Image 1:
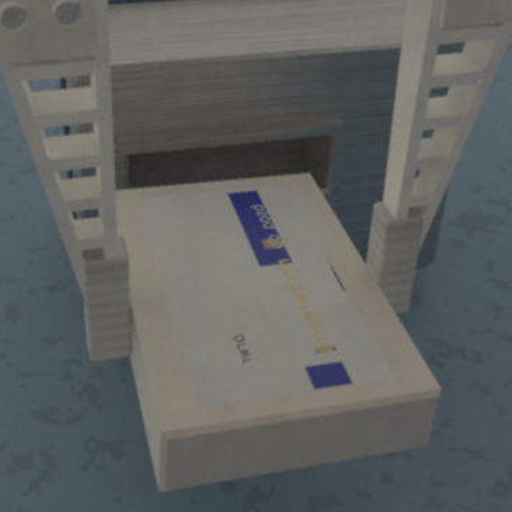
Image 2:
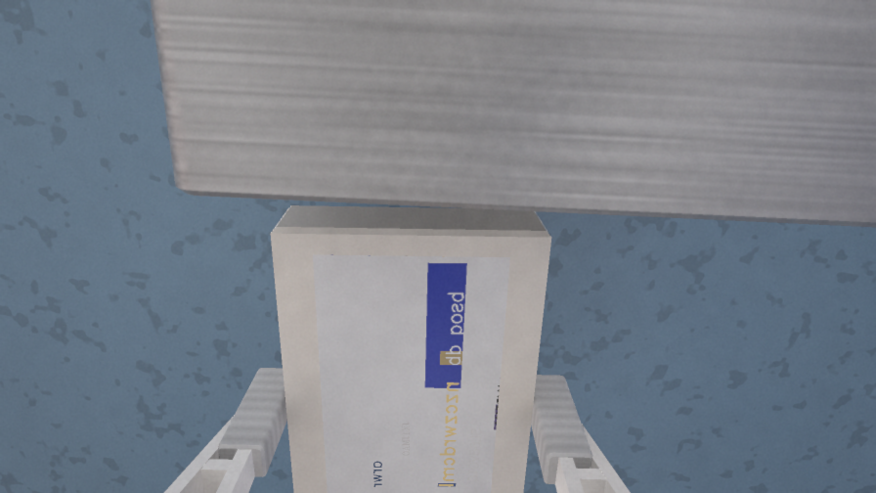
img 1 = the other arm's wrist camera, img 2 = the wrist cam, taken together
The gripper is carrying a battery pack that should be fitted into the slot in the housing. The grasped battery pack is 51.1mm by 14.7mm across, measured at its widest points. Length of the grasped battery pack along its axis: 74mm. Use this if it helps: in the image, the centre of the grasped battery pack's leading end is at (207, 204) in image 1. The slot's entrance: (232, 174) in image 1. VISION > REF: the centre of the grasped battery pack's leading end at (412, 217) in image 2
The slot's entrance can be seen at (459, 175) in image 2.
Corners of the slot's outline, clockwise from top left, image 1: (128, 157), (333, 137), (327, 190), (130, 212)
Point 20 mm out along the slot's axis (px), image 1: (251, 220)
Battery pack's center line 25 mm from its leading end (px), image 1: (233, 268)
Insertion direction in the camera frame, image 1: [-0.22, -0.49, 0.84]
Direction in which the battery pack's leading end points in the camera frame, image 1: [-0.24, -0.48, 0.84]
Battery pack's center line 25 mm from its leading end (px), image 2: (411, 330)
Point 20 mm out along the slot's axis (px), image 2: (453, 273)
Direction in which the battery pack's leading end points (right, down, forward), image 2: [0.03, -0.93, -0.37]
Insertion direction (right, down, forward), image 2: [0.05, -0.92, -0.38]
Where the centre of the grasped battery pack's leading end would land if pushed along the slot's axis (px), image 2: (414, 170)
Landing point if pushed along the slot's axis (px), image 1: (200, 183)

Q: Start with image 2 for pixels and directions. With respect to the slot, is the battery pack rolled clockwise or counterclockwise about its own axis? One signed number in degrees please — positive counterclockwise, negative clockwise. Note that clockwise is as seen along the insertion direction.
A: -2

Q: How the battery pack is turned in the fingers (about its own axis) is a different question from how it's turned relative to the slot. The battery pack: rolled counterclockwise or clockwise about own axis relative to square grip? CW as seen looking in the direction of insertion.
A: Clockwise

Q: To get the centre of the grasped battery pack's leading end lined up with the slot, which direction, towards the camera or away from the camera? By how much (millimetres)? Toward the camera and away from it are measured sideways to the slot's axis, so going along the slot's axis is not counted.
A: 1.7 mm towards

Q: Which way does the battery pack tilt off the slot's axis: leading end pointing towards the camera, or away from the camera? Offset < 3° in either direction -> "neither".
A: neither

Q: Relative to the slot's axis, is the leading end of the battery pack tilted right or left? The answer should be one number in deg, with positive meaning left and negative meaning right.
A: 1
